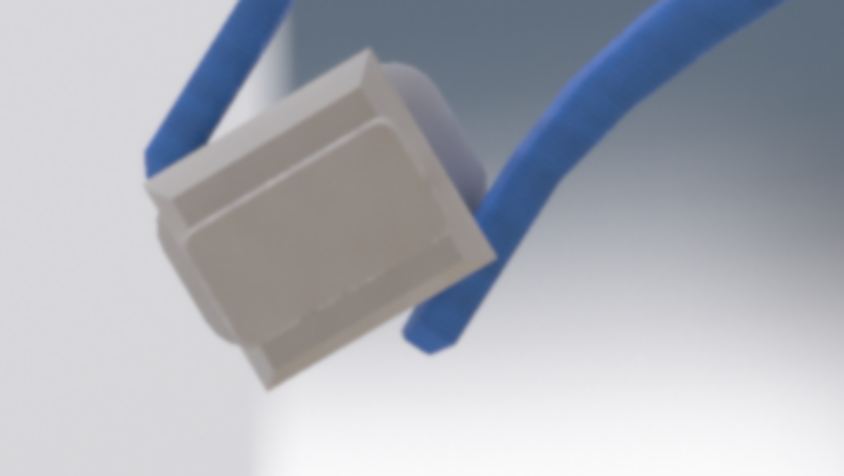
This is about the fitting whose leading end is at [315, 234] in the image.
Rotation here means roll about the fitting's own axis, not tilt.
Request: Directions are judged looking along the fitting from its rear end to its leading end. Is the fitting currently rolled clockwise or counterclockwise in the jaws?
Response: counterclockwise
